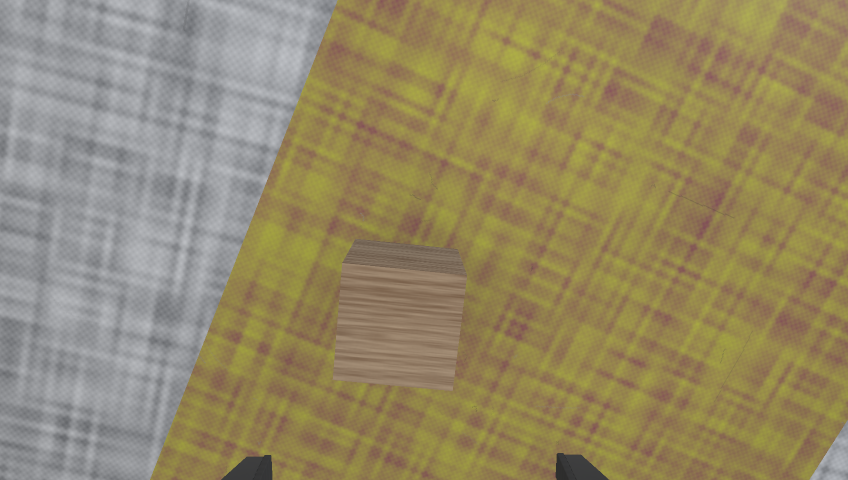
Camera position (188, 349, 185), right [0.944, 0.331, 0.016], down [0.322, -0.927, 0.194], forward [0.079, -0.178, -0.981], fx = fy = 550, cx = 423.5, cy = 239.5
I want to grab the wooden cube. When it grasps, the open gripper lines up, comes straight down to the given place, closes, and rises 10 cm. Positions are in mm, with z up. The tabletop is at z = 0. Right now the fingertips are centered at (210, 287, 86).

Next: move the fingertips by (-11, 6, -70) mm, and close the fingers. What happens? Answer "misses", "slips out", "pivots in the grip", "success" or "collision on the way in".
success

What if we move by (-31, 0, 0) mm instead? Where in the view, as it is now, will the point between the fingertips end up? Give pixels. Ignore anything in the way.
(264, 419)

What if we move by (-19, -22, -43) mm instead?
(325, 423)

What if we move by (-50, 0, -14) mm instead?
(197, 361)

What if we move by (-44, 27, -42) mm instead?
(287, 234)

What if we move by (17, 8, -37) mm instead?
(484, 373)
